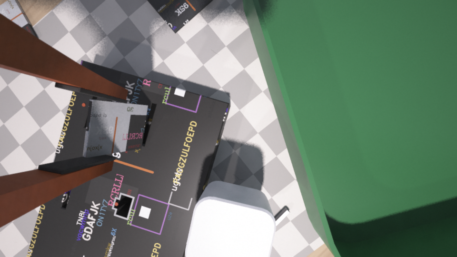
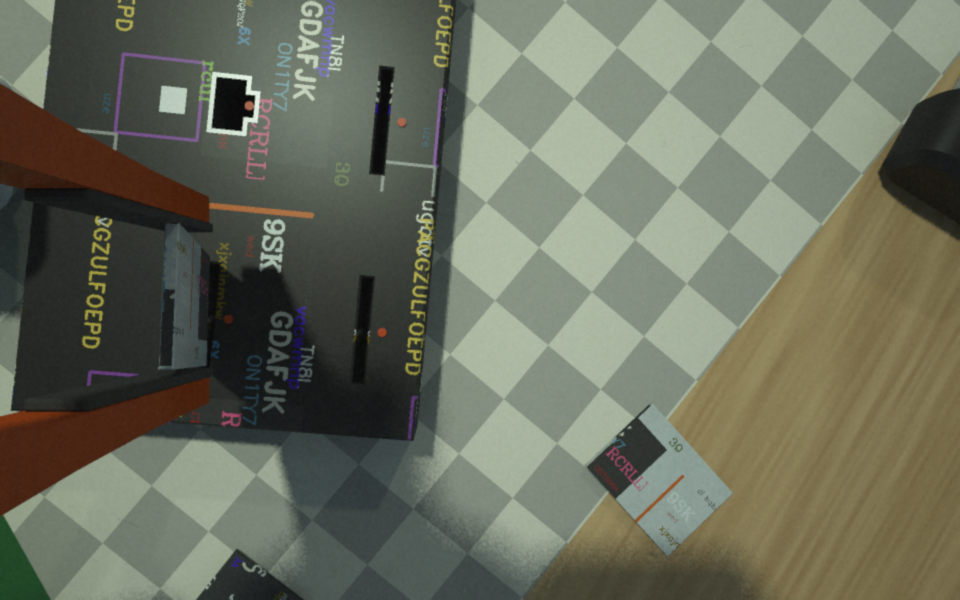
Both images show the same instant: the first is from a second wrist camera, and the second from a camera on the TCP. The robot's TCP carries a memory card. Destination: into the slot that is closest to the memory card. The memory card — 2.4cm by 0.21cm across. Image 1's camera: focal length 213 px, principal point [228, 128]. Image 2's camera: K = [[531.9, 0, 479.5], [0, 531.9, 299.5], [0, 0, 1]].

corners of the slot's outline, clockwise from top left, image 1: [151, 102], [156, 104], [144, 145], [139, 144]
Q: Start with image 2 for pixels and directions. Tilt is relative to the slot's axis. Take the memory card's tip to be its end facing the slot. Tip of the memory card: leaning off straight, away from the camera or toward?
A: Away
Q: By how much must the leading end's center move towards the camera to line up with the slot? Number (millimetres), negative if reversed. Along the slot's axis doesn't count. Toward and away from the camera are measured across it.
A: -0.6
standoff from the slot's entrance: 3.8 mm
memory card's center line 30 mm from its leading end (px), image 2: [171, 296]
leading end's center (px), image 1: [143, 126]
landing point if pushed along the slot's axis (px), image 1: [146, 126]
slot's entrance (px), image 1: [147, 124]
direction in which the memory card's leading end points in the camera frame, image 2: [-0.32, 0.10, 0.94]
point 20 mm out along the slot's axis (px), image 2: [159, 319]
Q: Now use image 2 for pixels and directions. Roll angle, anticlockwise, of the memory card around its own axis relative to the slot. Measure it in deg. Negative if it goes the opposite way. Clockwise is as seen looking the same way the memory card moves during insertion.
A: 5
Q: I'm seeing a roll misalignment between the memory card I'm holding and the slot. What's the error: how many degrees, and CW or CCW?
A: 5° CCW
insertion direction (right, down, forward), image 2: [-0.06, 0.02, 1.00]
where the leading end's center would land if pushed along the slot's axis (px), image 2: [210, 310]
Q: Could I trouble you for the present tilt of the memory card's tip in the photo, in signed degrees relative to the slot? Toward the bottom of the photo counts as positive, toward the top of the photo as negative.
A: +4°
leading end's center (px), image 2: [202, 310]
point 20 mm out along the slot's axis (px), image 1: [129, 123]
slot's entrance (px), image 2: [208, 317]
